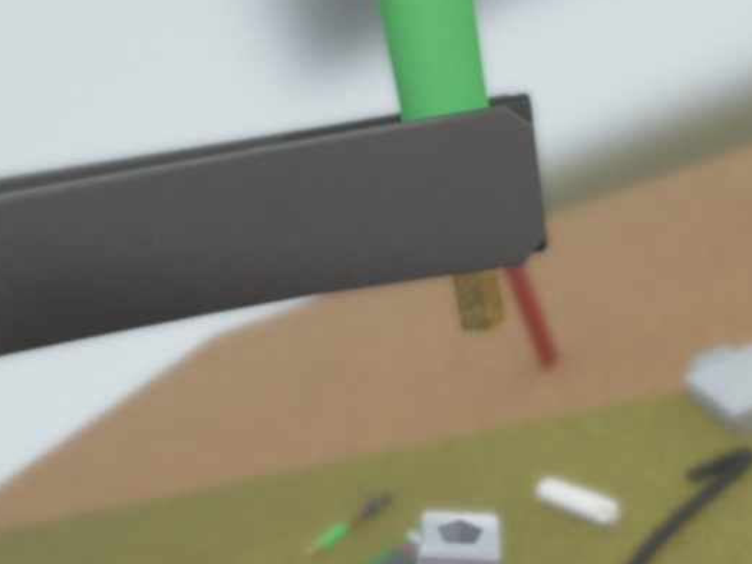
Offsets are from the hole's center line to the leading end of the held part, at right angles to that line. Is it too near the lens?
No

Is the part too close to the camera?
No.

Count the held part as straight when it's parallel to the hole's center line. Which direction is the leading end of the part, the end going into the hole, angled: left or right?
right

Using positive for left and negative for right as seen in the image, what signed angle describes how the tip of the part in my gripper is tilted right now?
-13°

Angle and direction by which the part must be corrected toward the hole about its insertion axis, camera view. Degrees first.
19° counterclockwise

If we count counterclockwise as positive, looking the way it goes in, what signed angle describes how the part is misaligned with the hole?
-19°

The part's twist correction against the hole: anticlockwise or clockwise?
The twist correction is anticlockwise.

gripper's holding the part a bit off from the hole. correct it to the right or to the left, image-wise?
to the left

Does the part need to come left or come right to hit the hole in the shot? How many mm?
Left, 0.7 mm

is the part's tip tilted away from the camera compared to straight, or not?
yes

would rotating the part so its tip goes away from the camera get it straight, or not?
no
